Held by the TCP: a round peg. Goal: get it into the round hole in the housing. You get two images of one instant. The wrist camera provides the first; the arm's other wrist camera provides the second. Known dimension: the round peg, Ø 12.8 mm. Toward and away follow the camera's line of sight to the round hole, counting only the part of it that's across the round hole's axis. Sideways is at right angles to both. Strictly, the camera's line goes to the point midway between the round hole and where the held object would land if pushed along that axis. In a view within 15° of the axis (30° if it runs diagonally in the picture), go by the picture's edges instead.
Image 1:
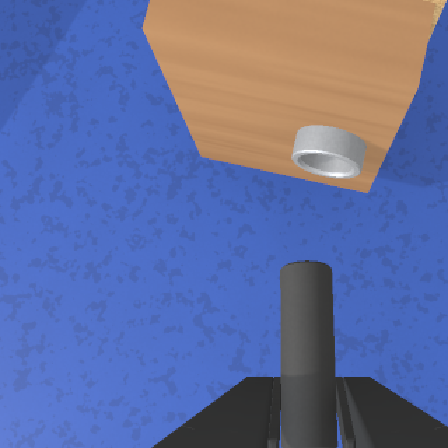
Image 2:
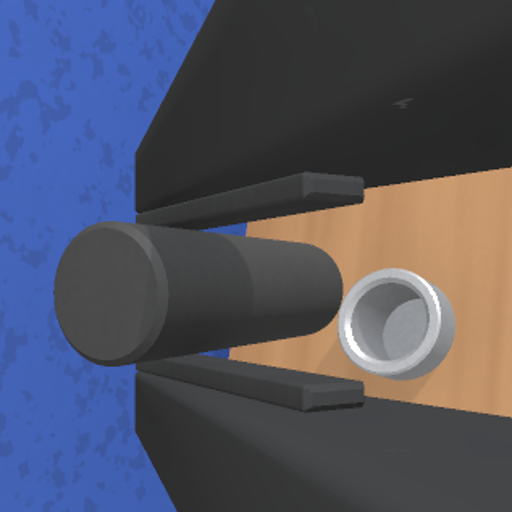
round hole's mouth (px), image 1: [325, 165]
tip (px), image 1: [306, 267]
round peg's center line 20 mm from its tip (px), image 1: [307, 348]
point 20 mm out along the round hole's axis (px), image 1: [309, 241]
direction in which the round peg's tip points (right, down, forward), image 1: [-0.01, -0.96, 0.28]
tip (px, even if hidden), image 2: [300, 289]
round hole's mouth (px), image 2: [385, 320]
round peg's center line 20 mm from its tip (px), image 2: [230, 291]
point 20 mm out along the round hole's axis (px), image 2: [325, 294]
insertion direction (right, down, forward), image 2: [0.65, 0.22, 0.73]
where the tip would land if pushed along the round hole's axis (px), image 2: [383, 324]
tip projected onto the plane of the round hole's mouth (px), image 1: [328, 166]

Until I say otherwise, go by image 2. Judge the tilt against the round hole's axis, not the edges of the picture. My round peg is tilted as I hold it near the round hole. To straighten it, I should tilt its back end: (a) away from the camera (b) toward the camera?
a

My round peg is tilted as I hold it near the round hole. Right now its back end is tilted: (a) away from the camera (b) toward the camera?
b

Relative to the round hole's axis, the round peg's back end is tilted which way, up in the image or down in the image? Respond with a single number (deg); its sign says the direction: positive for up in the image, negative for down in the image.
-9

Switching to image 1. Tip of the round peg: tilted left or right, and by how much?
Left by 13°
